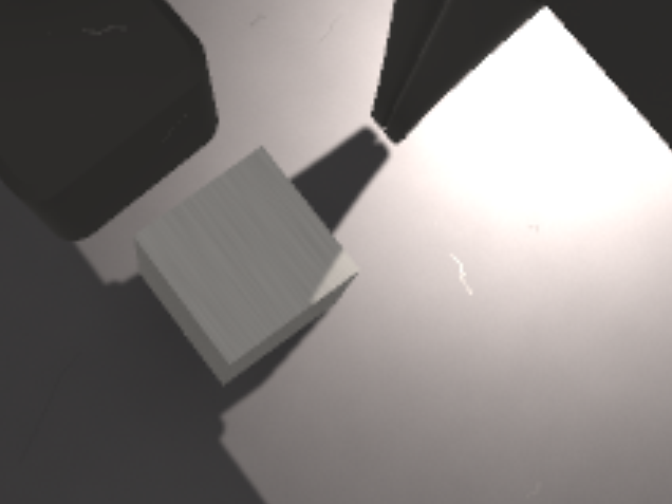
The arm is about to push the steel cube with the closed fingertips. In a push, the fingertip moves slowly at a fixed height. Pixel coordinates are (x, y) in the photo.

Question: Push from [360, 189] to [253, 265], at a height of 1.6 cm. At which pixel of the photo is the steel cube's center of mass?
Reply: [241, 271]

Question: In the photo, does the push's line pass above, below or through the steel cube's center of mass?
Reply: Through it

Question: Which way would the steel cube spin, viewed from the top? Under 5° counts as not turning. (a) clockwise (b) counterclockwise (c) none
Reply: c
